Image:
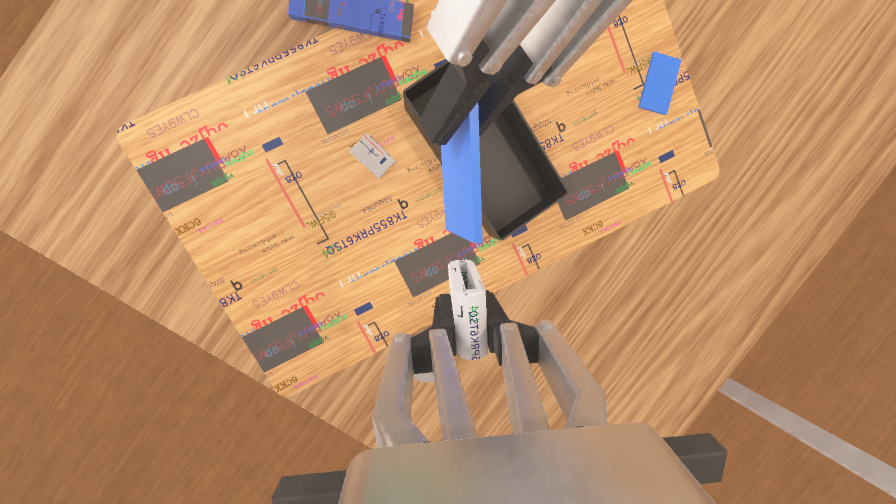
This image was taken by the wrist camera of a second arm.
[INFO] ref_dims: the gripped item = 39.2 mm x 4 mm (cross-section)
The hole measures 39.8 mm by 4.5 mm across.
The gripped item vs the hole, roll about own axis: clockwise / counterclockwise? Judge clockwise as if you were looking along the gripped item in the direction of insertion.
Counterclockwise

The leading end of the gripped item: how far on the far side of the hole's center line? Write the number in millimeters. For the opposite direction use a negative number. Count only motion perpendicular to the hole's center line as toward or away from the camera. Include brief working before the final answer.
Tip at [462, 235], hole at [466, 273]
Gap along the axis ≈ 17.2 mm
Pushed straight in, it lands at [464, 268]
Its miss has a component of 5.2 px to the far side
Scale that way ≈ 0.65 px/mm
Offset = 5.2 / 0.65 = 8.0 mm
Answer: 8.0

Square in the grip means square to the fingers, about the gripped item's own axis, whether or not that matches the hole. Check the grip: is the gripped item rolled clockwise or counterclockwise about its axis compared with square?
Clockwise

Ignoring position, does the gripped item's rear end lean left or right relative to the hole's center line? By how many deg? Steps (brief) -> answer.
Tip at [462, 235]
30 mm back along its center line: [459, 172]
If it were straight, that would be at [458, 172]
The difference has a component of 0.7 px right
At about 2.13 px/mm, that's 0.7 / 2.13 = 0.3 mm
Its rear end leans asin(0.3 / 30) = 1° that way, so its tip points left
Answer: Right, 1 degree

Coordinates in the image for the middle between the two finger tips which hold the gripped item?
[448, 132]

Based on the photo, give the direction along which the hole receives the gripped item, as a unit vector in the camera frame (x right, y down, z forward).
[0.07, 0.97, 0.23]

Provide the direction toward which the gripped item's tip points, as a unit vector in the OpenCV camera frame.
[0.05, 0.97, 0.22]

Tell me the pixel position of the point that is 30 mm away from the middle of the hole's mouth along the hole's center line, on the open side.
[462, 211]
